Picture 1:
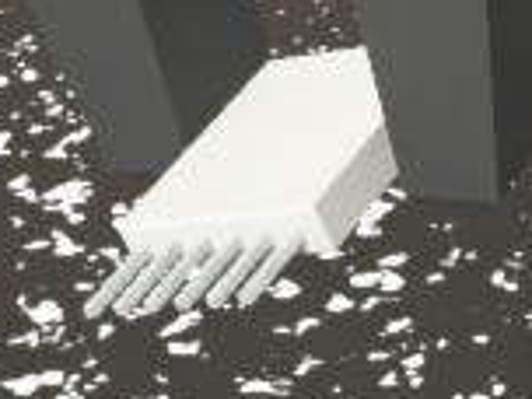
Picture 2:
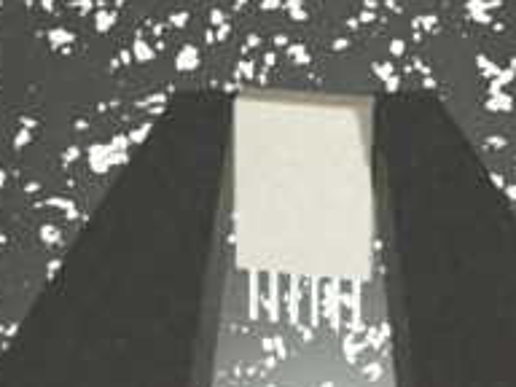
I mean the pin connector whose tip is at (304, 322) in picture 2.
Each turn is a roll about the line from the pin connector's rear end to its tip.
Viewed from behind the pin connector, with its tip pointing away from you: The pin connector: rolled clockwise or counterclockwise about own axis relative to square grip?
Clockwise
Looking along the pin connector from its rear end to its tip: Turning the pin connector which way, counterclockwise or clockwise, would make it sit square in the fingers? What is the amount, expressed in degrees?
11° counterclockwise
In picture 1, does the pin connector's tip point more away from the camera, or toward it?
Toward
